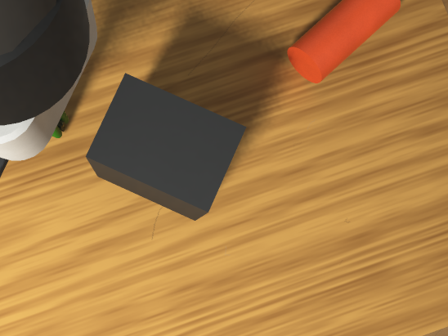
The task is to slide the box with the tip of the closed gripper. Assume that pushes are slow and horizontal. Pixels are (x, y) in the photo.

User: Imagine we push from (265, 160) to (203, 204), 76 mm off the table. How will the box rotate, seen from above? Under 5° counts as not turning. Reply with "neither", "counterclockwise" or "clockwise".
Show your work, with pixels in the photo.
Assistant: In the photo, it goes mostly left.
The center of mass is at (163, 154). Projected to the push's height, it's at (165, 144).
The push's line passes below the center of mass.
Pushing left, below the center of mass, turns it clockwise.
Answer: clockwise
